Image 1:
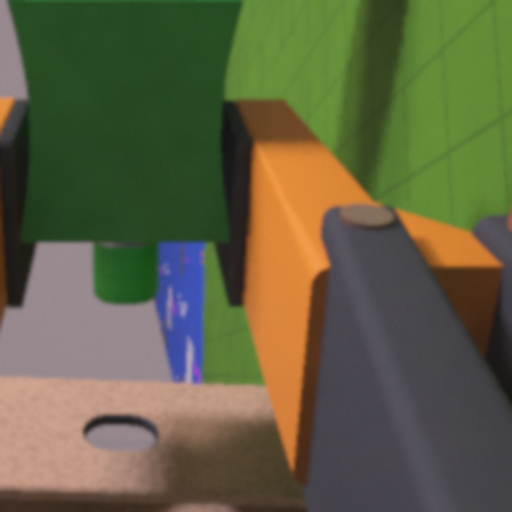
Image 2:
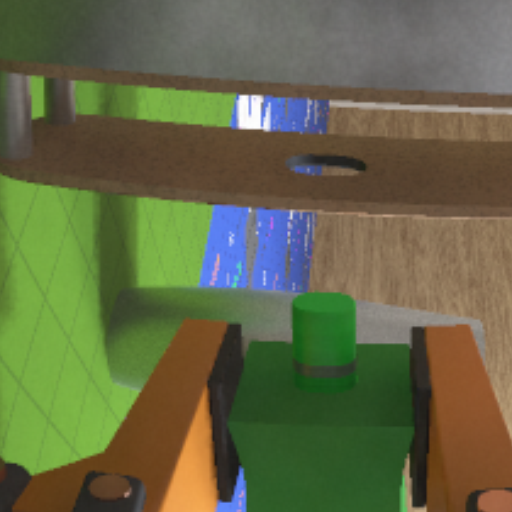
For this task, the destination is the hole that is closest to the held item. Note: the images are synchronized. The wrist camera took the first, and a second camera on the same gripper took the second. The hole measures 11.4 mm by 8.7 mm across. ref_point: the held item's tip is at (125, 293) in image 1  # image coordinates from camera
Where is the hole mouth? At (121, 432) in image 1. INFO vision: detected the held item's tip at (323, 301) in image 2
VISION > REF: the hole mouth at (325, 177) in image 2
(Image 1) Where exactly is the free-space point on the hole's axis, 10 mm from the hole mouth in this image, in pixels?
(124, 377)
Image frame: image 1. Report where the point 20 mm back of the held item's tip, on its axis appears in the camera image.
(125, 171)
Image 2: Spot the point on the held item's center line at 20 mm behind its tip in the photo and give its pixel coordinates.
(325, 406)
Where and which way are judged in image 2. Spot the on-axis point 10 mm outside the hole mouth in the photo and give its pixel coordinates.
(323, 241)
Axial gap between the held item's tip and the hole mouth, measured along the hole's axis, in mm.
22.3 mm
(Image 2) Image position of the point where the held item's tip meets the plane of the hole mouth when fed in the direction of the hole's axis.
(329, 168)
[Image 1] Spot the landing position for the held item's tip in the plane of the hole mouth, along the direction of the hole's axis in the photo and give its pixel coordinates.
(119, 416)
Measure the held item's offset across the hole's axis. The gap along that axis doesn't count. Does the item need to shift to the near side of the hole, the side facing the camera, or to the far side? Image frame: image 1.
near
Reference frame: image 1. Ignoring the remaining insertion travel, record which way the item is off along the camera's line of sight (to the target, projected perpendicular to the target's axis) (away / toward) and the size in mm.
Away, 4.0 mm
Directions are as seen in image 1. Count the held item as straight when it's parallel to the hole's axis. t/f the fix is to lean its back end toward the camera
false
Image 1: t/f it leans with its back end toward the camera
true
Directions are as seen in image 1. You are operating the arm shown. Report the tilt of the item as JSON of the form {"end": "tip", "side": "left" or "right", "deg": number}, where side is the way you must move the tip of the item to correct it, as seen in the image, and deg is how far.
{"end": "tip", "side": "left", "deg": 3}
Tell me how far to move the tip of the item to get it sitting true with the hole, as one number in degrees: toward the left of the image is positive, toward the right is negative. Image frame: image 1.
3°
